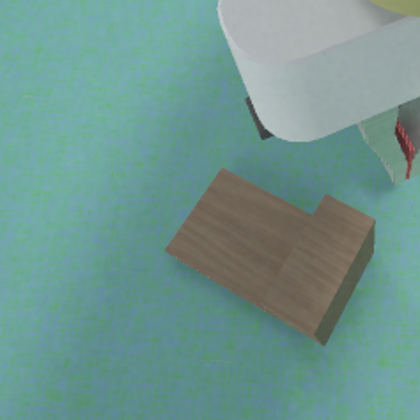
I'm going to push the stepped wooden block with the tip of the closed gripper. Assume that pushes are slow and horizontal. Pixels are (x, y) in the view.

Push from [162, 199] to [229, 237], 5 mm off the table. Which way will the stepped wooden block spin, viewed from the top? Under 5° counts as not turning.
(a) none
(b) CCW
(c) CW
a
